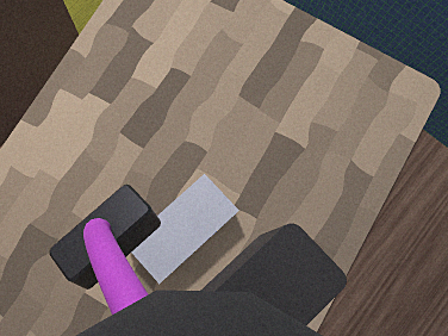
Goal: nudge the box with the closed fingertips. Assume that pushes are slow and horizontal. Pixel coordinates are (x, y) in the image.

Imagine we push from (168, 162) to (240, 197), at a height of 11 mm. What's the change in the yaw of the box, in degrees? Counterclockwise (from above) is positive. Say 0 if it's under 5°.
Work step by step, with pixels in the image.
In the image, it goes mostly right.
The center of mass is at (182, 228).
The push's line passes above the center of mass.
Pushing right, above the center of mass, turns it clockwise.
Answer: -32
